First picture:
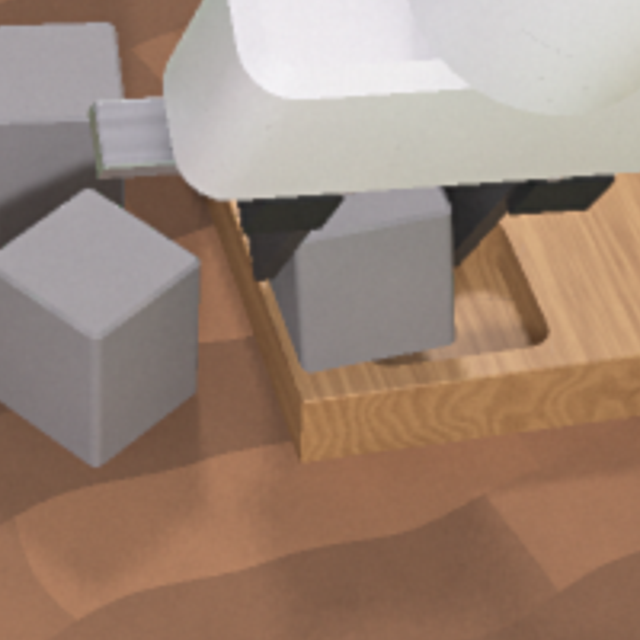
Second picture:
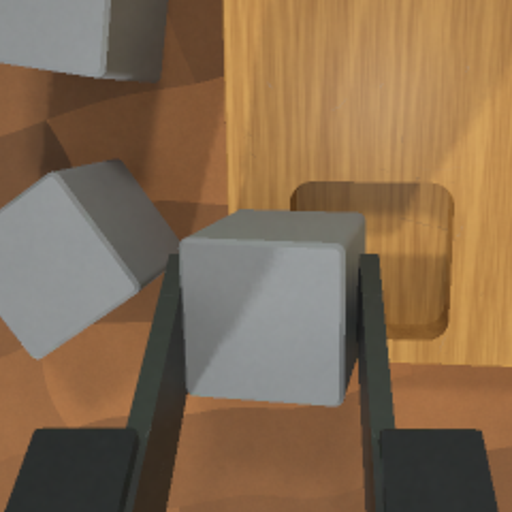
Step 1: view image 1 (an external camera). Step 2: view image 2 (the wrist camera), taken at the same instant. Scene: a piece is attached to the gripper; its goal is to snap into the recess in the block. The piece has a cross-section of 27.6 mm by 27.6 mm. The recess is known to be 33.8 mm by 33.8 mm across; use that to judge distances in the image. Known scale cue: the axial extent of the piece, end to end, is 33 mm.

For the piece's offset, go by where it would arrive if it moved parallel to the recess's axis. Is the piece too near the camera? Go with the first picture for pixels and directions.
Yes

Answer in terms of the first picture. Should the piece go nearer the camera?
No

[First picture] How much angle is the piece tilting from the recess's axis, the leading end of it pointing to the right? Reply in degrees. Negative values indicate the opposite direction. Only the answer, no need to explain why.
4

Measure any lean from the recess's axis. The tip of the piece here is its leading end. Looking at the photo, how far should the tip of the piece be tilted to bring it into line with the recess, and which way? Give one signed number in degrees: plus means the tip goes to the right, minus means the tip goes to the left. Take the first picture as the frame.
-4°
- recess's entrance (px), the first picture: (434, 289)
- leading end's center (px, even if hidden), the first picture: (359, 306)
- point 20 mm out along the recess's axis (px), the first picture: (440, 207)
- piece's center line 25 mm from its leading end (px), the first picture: (353, 205)
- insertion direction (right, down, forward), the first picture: [0.07, 0.81, 0.58]
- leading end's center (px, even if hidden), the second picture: (299, 275)
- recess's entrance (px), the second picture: (370, 262)
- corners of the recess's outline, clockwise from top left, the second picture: (289, 180), (455, 183), (448, 341), (290, 336)
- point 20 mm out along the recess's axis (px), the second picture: (368, 287)
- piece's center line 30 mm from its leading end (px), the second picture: (264, 318)
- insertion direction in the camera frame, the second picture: [0.08, -0.21, 0.97]
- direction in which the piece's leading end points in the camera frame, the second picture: [0.16, -0.21, 0.96]
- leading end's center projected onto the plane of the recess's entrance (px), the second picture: (300, 273)
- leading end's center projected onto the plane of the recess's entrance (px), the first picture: (358, 312)
